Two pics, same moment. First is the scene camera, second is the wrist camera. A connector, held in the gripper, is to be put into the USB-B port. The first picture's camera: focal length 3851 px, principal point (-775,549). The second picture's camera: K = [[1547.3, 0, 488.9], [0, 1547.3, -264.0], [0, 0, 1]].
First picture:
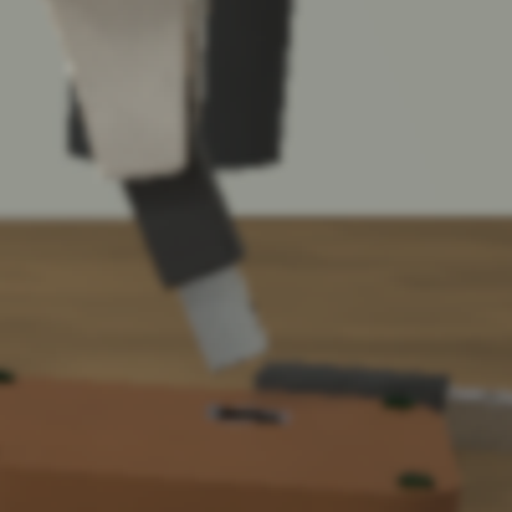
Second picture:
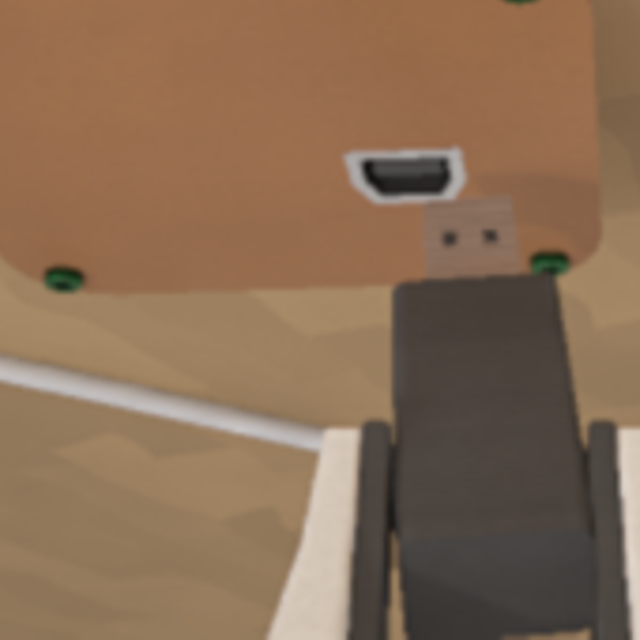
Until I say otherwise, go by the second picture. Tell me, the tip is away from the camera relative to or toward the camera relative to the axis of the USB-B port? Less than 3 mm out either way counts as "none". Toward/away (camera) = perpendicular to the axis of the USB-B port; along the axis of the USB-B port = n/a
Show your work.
The second picture: tip at (467,229), USB-B port at (407,176)
The first picture: tip at (241,359), USB-B port at (248,415)
Let g be the gap along the axis, d the offset away from the second picture's camera, and s the offset to the right in the second picture
s ≈ 5.7 mm
In the second picture it looks 4.5 mm out along the axis: 0.89 g + 0.46 d - 0.01 s = 4.5
In the first picture it looks -1.5 mm across the axis (right is positive): 1.0 d + 0.09 s = -1.5
Solving: g = 6.2 mm, d = -2.0 mm
Answer: none
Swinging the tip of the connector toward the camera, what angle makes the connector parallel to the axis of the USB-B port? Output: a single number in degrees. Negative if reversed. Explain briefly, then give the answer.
If it were straight, the connector would be seen about 65° from end-on
It's seen about 38° from end-on
Its rear end leans 65 - 38 = 27° toward the camera, so its tip points away from the camera
Answer: +27
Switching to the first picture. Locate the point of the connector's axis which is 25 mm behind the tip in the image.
(168,180)
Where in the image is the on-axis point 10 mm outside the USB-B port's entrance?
(255,338)
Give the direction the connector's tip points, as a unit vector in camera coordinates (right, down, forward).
[0.38, 0.93, 0.01]
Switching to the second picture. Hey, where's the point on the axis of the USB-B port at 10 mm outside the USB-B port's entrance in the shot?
(403,279)
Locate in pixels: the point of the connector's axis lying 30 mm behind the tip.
(489,496)
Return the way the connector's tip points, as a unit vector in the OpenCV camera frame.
[-0.07, -0.35, 0.93]
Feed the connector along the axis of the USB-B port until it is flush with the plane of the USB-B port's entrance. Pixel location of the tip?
(468,167)
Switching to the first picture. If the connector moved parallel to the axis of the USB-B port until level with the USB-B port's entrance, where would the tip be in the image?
(237,406)
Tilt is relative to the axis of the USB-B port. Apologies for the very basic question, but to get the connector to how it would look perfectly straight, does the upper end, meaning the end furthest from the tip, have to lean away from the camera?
No
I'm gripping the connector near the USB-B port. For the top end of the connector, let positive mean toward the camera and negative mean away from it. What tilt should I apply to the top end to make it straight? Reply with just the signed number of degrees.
6
